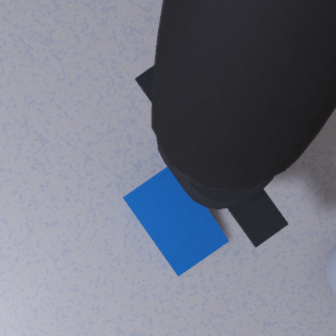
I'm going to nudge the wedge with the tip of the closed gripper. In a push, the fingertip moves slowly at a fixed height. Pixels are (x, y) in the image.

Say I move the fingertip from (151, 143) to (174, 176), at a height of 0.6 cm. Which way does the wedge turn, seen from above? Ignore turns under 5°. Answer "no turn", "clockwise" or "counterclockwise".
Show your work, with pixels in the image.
In the image, it goes mostly down.
The center of mass is at (169, 210).
The push's line passes right of the center of mass.
Pushing down, right of the center of mass, turns it clockwise.
Answer: clockwise
